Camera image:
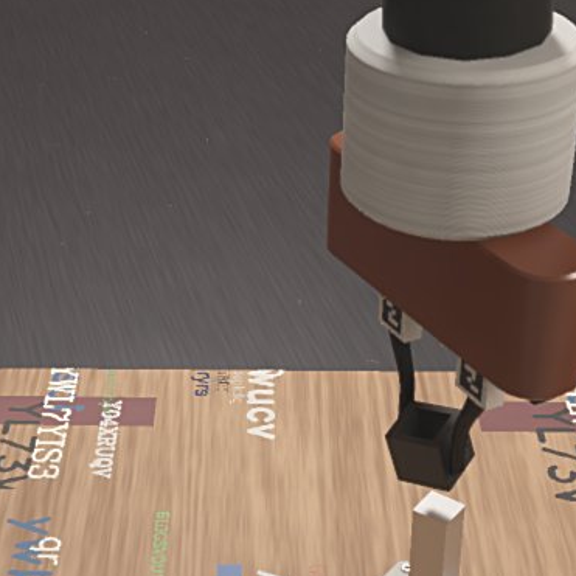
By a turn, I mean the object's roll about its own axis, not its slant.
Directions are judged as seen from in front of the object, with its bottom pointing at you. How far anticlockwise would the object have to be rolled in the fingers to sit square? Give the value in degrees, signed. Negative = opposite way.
+28
